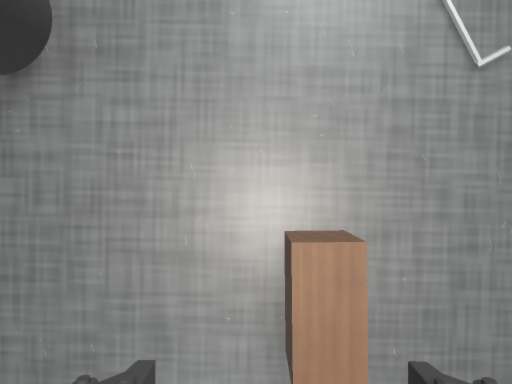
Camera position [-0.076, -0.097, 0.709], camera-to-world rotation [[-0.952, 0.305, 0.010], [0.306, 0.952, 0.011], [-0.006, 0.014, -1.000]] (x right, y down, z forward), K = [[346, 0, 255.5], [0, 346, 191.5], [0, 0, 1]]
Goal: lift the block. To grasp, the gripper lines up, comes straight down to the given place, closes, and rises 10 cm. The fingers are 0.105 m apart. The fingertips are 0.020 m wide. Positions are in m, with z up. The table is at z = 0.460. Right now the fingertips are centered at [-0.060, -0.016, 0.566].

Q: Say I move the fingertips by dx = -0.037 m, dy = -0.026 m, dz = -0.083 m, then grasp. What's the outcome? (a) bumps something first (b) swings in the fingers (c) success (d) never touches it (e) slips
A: c
